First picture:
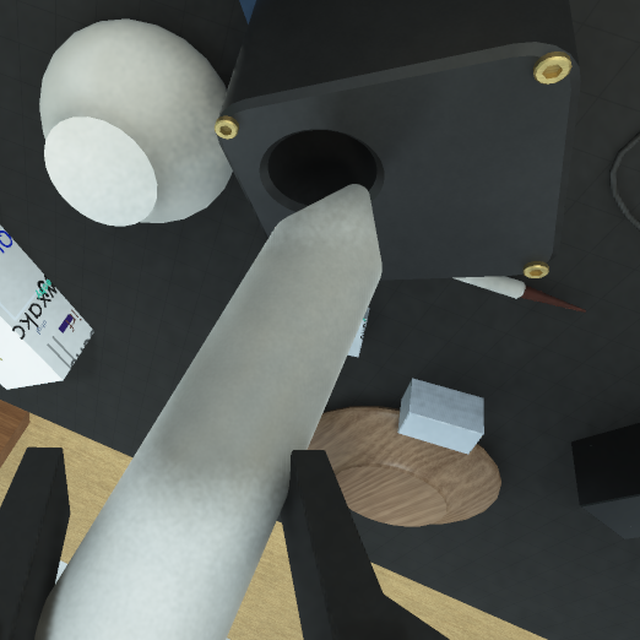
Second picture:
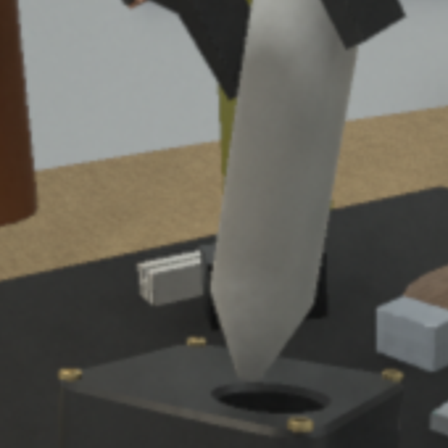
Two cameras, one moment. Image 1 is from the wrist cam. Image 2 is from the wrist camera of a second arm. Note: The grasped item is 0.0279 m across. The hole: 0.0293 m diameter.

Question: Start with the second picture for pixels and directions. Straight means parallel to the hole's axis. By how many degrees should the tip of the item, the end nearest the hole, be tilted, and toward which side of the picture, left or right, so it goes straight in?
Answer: 5° to the right
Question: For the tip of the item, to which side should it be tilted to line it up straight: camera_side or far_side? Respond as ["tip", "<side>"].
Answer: ["tip", "camera_side"]
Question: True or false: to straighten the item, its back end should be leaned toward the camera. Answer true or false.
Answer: false
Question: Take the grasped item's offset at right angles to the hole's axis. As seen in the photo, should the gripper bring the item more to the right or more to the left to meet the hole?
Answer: It should bring it more to the right.
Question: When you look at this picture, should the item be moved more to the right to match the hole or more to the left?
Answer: right
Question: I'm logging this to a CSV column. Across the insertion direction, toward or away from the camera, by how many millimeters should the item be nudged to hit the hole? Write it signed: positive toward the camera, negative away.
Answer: 8.1
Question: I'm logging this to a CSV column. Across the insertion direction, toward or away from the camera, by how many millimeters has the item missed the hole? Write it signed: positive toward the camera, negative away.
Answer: -8.1
